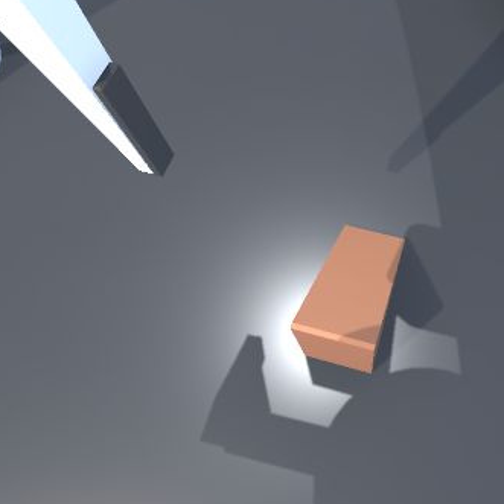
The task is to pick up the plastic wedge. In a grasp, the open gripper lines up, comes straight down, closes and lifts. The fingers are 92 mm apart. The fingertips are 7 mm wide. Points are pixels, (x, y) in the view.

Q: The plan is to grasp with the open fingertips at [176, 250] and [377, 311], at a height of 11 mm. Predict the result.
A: A finger hits the plastic wedge on the way in.
